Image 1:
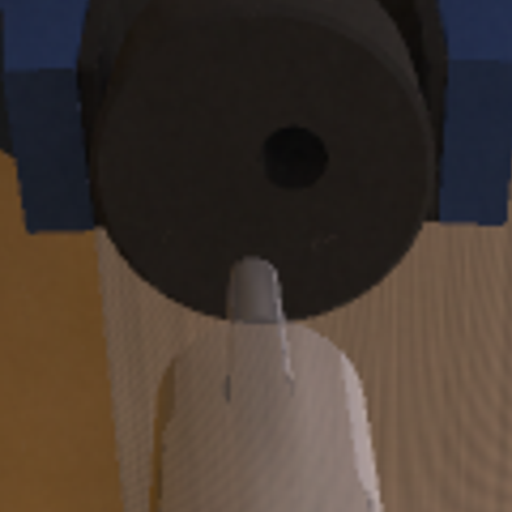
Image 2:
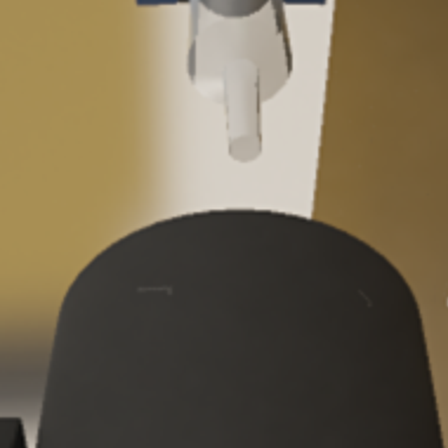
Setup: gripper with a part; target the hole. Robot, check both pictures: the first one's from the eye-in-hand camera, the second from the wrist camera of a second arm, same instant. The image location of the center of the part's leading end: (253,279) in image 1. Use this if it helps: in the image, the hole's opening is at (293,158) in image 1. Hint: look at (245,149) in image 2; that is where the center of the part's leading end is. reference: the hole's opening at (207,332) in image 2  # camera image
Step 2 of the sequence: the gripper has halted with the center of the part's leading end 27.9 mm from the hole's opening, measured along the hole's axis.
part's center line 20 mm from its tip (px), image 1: (259,407)
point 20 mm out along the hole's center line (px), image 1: (296,238)
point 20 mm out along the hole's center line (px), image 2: (212,191)
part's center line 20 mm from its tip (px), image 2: (240,65)
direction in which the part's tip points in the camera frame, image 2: [0.03, 0.79, -0.61]
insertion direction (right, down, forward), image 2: [0.00, 0.81, -0.59]
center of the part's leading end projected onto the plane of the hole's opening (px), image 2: (246,333)
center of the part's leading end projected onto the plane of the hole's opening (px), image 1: (255,160)
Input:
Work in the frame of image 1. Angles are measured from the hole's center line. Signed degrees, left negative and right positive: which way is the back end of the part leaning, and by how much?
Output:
+2°
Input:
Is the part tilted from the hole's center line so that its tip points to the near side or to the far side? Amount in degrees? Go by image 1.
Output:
near side, 1°
